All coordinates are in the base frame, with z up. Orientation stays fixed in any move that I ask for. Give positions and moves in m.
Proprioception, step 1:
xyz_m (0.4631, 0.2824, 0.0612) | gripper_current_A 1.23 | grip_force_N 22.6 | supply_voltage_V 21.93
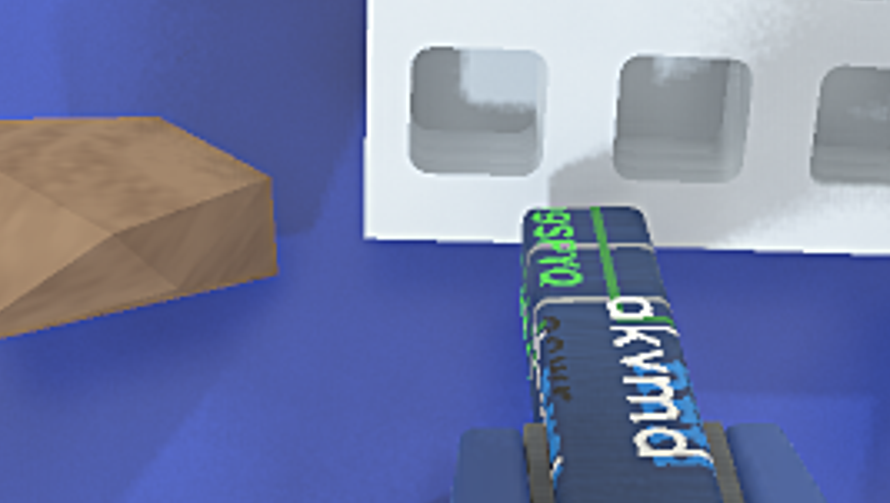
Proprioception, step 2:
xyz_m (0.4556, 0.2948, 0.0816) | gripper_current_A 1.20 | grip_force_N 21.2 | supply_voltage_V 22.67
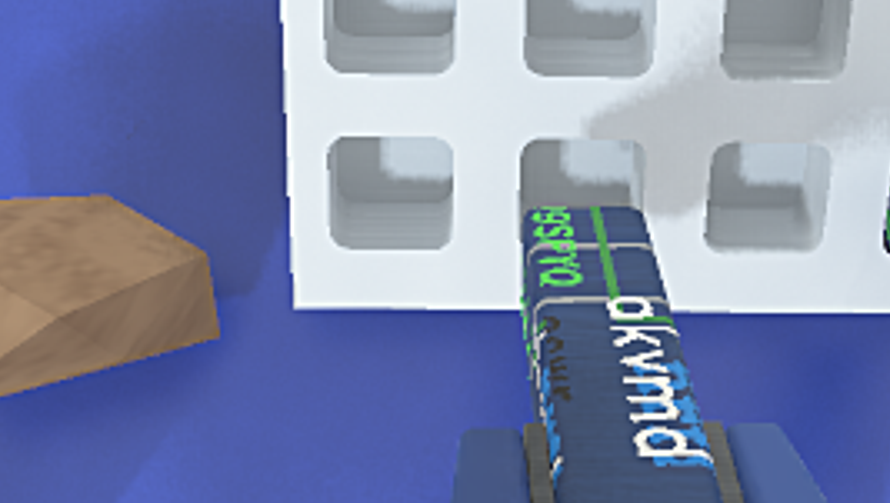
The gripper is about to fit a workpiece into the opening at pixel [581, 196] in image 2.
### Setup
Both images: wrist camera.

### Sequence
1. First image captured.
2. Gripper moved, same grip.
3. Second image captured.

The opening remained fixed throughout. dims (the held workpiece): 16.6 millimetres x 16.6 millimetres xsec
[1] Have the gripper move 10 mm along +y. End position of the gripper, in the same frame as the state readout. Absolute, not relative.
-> (0.4556, 0.3048, 0.0816)

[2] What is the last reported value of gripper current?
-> 1.20 A
